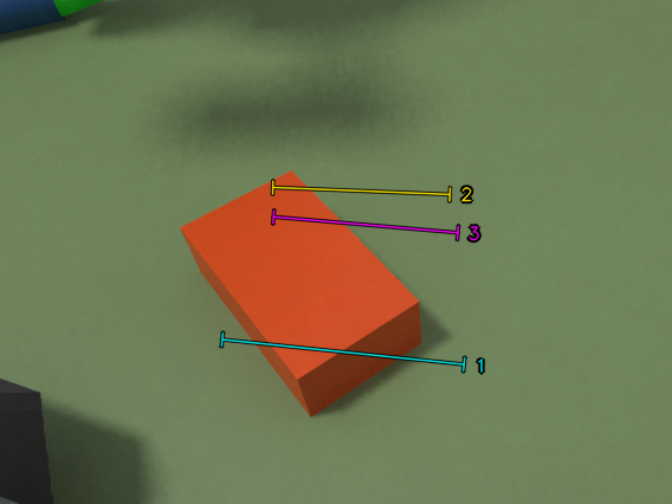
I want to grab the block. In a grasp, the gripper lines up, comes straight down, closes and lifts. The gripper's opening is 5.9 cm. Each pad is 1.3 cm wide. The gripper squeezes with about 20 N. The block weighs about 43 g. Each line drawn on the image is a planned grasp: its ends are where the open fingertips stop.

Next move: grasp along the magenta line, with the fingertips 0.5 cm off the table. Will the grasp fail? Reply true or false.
true
